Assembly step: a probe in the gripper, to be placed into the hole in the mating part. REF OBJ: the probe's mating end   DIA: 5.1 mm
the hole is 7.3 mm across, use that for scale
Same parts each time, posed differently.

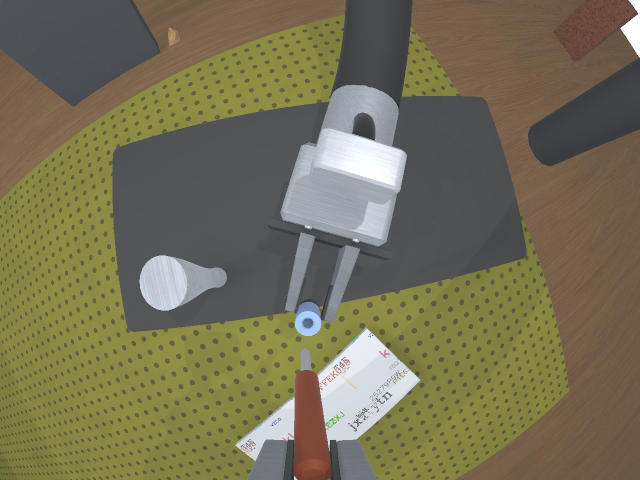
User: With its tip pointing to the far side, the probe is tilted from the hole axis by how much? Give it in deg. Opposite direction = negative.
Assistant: 1
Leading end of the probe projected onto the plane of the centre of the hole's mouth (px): (305, 333)
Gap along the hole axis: 29.0 mm

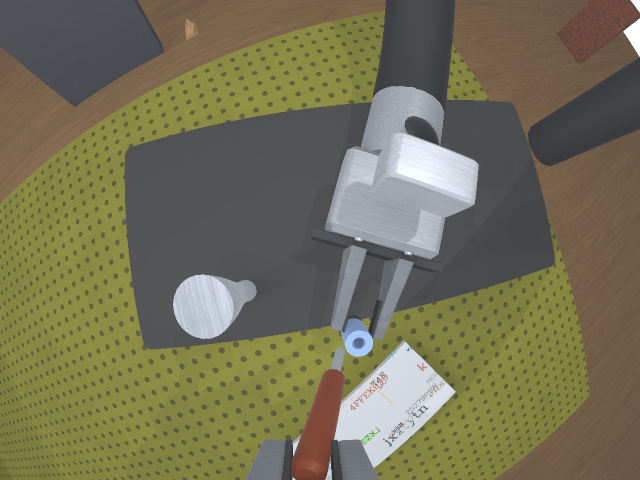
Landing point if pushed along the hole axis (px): (339, 340)
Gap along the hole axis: 11.2 mm
